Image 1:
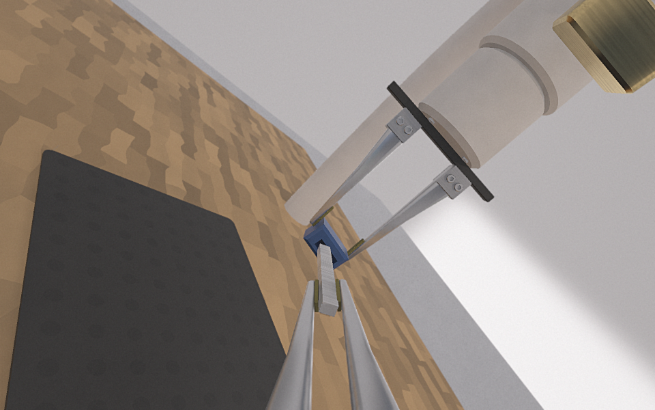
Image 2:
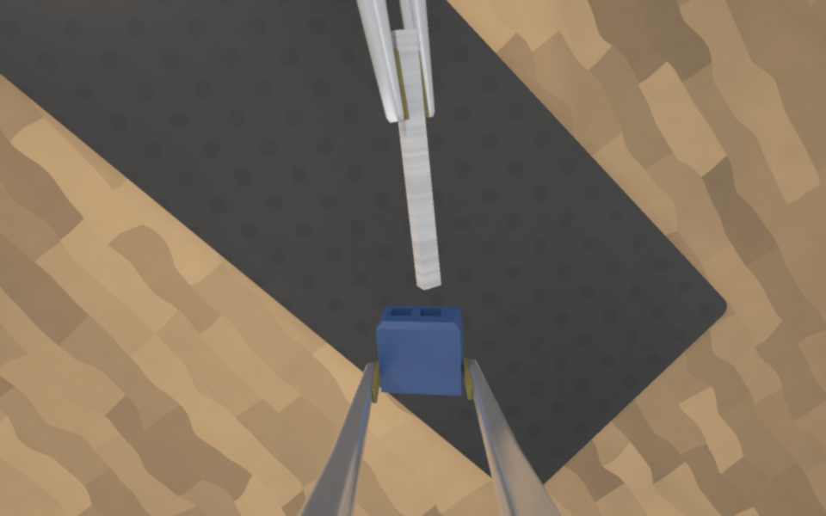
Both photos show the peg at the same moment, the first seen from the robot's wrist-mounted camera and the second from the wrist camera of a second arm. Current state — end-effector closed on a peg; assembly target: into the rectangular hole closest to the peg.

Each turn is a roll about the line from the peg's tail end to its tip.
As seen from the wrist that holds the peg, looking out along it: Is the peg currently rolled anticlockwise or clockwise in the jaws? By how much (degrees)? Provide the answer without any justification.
clockwise, 22 deg
